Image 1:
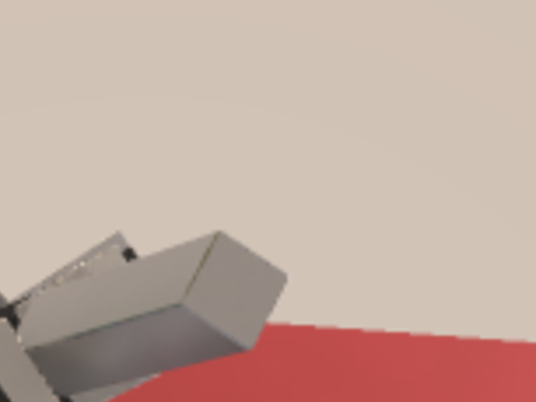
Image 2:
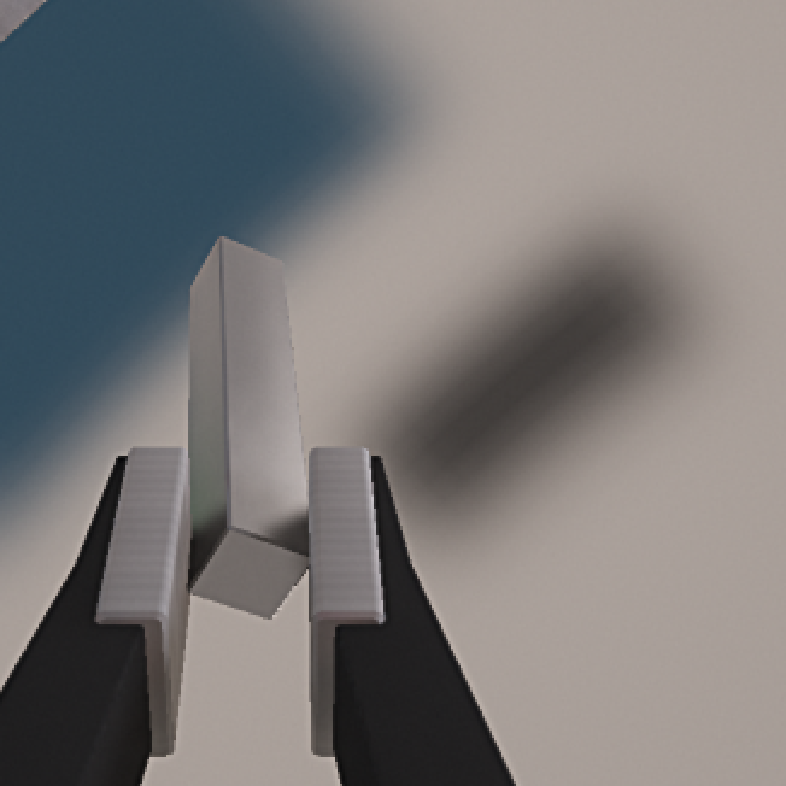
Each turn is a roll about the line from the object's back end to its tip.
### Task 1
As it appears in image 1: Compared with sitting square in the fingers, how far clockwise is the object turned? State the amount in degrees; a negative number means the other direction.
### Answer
-28
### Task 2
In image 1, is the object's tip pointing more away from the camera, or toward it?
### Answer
toward
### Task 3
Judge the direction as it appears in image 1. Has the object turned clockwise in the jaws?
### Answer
no
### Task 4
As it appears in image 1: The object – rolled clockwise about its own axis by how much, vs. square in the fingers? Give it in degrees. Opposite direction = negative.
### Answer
-28
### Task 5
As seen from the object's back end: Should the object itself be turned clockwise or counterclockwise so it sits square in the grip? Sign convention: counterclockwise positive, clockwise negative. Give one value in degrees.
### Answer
+28
